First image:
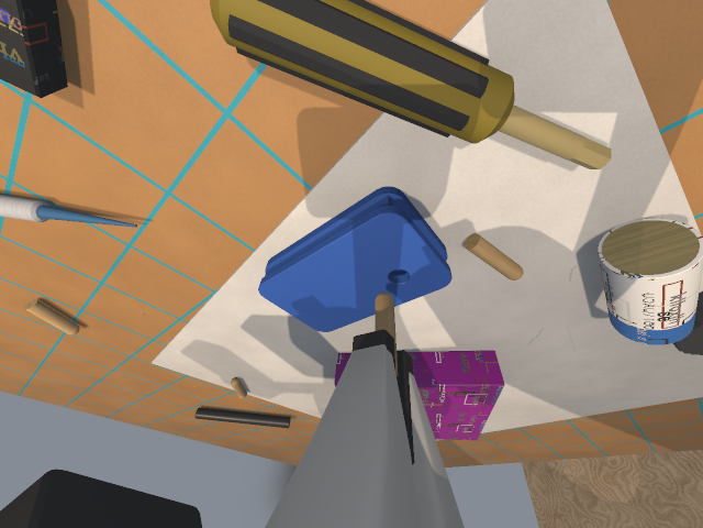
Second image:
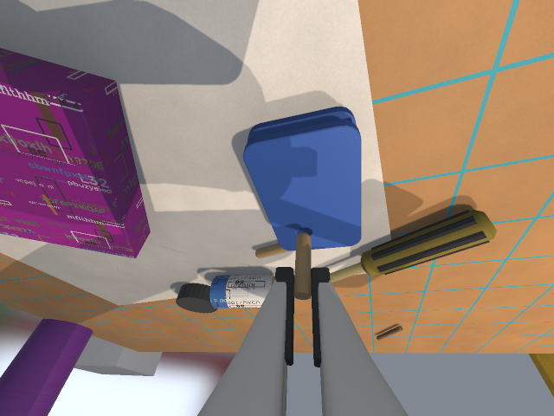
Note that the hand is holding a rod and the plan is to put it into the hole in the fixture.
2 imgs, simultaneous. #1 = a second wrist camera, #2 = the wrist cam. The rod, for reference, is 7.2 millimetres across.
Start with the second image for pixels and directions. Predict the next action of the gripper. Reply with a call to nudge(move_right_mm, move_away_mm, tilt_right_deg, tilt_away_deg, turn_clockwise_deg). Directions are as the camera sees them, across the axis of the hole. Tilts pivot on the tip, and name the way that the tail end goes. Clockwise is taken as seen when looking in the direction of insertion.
nudge(0.4, 6.5, 2, 0, 0)
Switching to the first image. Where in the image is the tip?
x=384, y=294
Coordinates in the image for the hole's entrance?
x=398, y=277
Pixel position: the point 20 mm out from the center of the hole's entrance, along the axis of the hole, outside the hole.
x=401, y=320
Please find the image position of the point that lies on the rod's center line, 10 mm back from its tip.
x=384, y=316
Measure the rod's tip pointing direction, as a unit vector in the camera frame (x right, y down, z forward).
[0.05, -0.75, 0.66]
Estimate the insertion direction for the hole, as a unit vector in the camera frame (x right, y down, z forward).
[0.07, -0.73, 0.68]
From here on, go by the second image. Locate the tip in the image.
x=303, y=234
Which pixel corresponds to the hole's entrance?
x=304, y=232
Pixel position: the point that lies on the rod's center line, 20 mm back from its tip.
x=302, y=270
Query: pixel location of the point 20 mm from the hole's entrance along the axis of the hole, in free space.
x=305, y=265
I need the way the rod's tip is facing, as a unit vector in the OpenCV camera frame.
[0.10, -0.73, 0.68]
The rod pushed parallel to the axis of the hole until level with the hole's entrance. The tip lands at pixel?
x=303, y=224
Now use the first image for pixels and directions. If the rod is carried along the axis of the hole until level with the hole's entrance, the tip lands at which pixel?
x=384, y=282
